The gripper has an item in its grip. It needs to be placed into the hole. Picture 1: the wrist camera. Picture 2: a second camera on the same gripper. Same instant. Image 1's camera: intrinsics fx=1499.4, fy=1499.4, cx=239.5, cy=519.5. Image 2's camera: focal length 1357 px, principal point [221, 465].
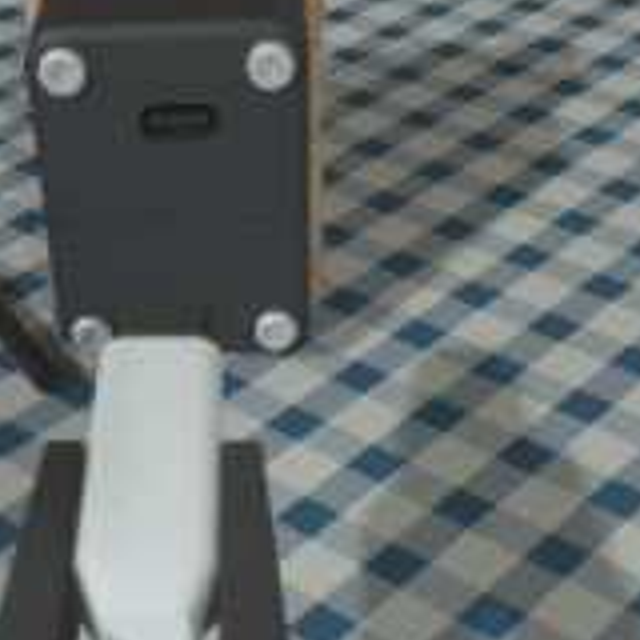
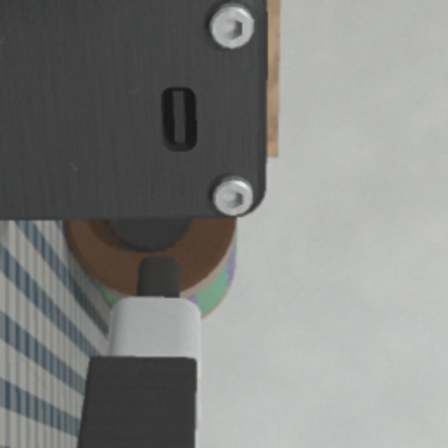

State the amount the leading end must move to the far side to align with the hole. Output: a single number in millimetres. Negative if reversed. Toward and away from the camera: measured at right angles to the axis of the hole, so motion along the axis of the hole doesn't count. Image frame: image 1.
-1.4
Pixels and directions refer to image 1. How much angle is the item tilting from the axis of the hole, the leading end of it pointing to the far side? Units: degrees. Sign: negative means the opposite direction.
0
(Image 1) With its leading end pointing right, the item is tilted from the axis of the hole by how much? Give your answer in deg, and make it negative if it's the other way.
0
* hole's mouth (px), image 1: [178, 122]
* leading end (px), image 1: [165, 321]
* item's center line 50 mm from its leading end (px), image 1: [145, 621]
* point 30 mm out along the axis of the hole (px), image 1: [171, 229]
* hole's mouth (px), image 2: [179, 119]
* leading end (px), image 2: [159, 290]
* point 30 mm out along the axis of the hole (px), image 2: [174, 217]
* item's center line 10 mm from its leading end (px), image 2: [156, 334]
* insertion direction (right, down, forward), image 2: [0.00, -0.65, 0.76]
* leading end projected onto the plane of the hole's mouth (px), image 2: [170, 119]
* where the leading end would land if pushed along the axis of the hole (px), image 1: [178, 131]
